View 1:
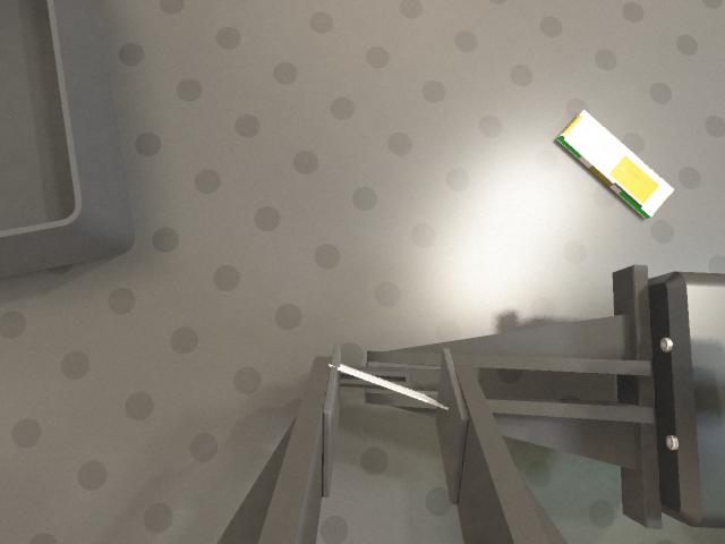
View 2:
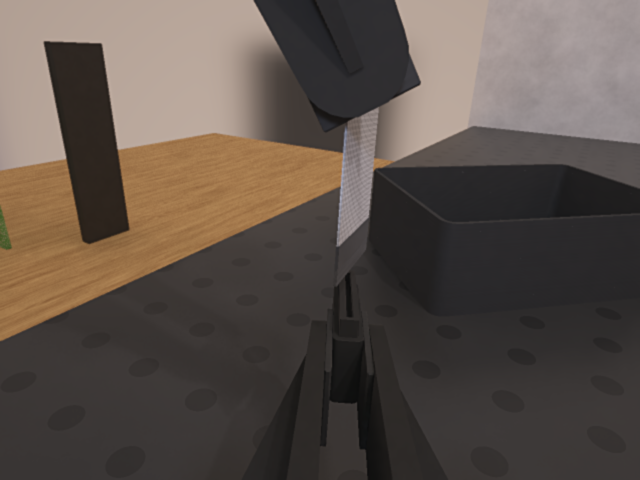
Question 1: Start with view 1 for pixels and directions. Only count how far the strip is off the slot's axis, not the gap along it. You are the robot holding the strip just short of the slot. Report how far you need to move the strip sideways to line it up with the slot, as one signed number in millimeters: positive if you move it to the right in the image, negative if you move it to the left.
-6 mm

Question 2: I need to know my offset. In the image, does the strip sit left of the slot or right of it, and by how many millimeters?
Right of it, 6 mm

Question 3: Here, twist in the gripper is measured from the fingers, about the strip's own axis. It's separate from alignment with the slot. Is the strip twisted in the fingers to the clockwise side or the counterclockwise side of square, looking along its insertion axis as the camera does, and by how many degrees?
the clockwise side, 17 degrees

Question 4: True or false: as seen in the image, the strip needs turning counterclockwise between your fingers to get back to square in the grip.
True

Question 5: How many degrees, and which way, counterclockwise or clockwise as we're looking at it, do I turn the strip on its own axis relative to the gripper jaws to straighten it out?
17 degrees counterclockwise

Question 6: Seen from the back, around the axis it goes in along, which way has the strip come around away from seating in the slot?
Clockwise

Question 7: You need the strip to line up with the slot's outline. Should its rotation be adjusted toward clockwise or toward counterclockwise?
It should be adjusted toward counterclockwise.
